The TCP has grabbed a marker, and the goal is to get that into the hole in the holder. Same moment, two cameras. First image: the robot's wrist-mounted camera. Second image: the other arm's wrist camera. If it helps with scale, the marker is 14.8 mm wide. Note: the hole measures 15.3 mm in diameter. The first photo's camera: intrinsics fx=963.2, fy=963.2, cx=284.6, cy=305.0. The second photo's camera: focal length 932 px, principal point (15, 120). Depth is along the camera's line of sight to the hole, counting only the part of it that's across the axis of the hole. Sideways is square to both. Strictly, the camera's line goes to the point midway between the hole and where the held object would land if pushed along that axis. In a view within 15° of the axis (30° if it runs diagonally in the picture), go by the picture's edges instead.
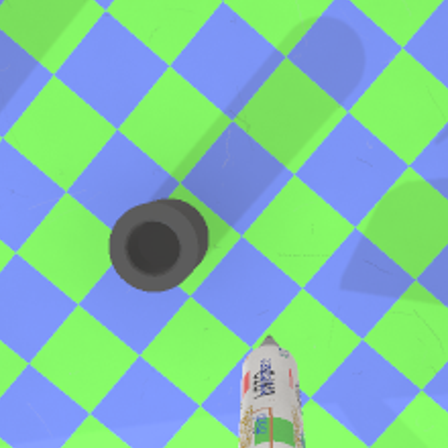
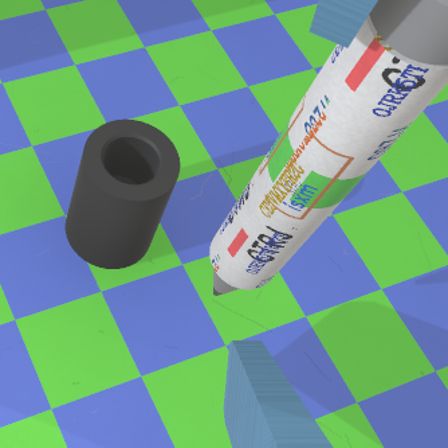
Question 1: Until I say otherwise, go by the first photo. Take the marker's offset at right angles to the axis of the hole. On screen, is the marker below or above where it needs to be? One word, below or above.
below
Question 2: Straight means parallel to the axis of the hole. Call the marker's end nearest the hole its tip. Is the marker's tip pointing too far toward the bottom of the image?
No
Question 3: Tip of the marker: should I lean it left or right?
Right.
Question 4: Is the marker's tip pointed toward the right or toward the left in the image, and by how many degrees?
Toward the left, 2°
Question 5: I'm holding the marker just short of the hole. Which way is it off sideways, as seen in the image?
Right.
